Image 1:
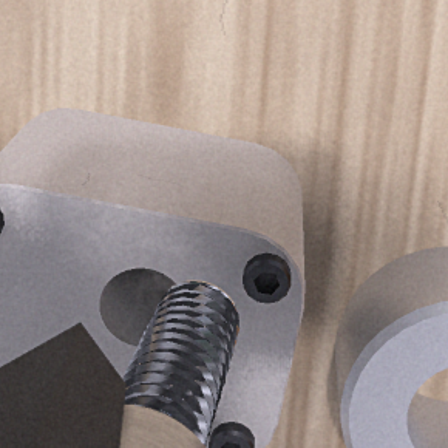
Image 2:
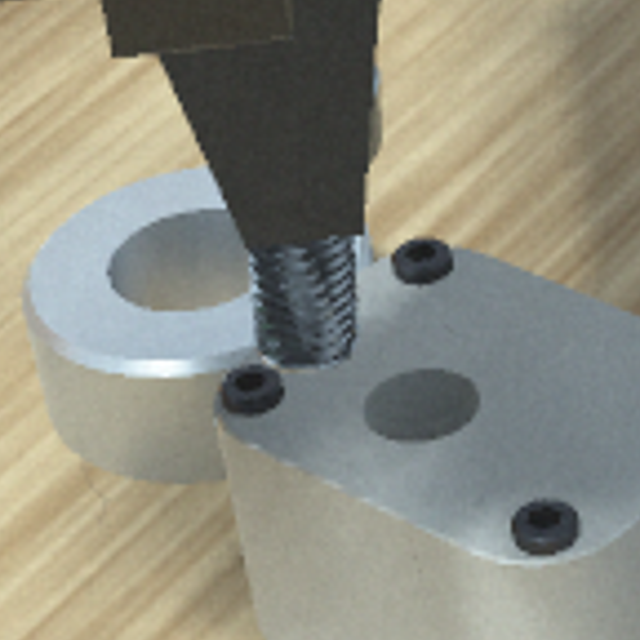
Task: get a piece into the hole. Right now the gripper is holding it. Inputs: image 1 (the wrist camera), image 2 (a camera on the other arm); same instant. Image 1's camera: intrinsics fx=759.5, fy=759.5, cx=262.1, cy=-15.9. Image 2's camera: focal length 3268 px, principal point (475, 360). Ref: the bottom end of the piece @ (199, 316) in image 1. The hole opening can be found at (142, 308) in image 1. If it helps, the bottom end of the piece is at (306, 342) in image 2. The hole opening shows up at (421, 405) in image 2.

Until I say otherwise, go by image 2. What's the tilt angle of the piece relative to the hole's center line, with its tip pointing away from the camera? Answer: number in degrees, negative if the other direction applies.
+4
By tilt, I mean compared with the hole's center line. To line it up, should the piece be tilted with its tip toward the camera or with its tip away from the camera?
Tilt it 4° with its tip toward the camera.
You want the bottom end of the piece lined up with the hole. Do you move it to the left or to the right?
right
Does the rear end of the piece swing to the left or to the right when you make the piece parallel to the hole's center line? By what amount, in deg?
left, 5°
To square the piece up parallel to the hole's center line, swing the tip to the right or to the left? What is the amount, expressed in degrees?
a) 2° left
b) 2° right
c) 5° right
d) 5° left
c
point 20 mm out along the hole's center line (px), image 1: (105, 426)
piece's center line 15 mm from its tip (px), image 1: (162, 411)
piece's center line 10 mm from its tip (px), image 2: (301, 258)
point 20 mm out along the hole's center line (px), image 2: (393, 232)
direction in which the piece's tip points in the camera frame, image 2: [0.01, 0.76, 0.65]
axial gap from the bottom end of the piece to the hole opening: 8.6 mm
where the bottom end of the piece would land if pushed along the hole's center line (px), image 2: (320, 414)
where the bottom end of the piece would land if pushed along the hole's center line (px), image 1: (207, 274)
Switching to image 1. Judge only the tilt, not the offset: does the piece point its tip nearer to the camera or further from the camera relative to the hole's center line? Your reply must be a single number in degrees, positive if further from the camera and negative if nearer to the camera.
-2
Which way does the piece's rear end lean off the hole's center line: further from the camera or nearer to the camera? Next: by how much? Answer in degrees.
further, 2°
